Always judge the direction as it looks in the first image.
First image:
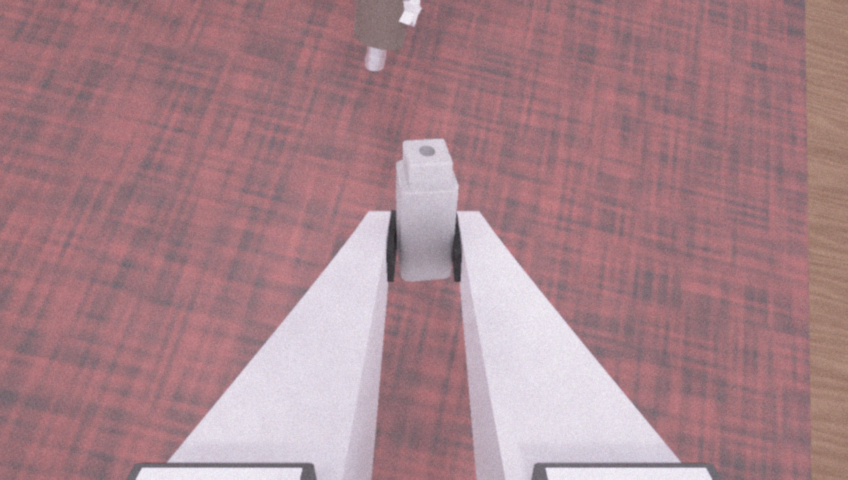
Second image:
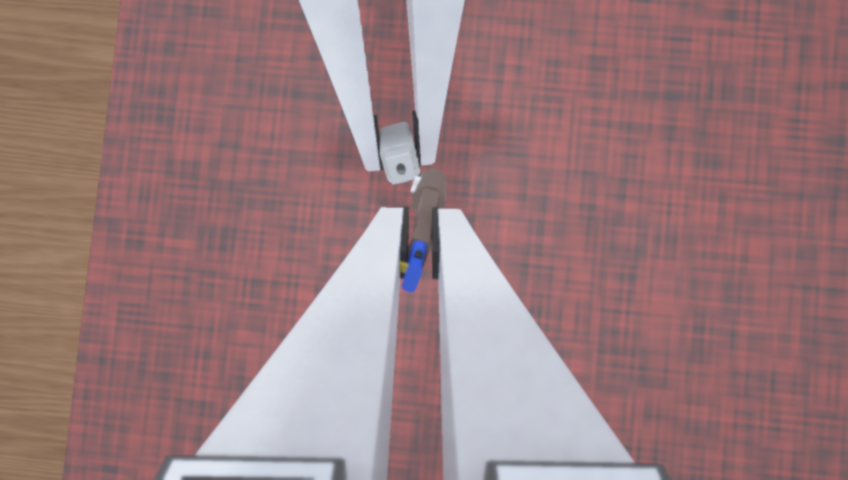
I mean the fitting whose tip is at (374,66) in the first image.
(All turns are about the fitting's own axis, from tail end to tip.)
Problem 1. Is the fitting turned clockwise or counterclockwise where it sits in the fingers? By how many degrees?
Clockwise, 15.1°
